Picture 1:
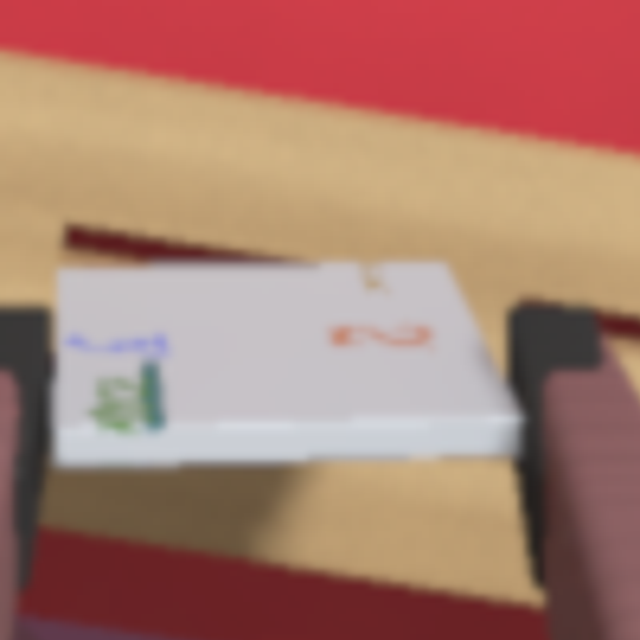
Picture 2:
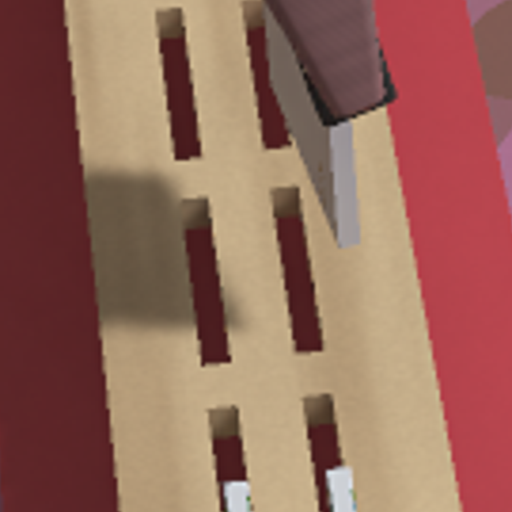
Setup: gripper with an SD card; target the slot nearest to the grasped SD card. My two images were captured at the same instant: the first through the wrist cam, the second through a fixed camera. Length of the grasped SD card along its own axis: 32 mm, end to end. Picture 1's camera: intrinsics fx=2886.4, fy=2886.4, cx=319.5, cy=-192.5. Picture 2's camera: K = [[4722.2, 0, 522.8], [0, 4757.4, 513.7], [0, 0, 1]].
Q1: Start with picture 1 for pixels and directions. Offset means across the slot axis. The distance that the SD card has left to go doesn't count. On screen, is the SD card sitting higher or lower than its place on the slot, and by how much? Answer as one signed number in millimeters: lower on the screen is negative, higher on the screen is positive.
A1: +2.7 mm
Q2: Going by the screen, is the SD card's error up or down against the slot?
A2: The error is up on the screen.
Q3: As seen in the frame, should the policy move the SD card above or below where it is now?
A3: Below
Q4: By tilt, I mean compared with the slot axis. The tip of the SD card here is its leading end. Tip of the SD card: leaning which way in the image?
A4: Left
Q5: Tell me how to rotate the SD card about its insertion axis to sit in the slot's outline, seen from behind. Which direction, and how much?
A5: Clockwise, 9 degrees
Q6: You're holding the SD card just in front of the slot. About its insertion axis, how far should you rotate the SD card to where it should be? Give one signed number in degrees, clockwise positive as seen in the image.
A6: +9°
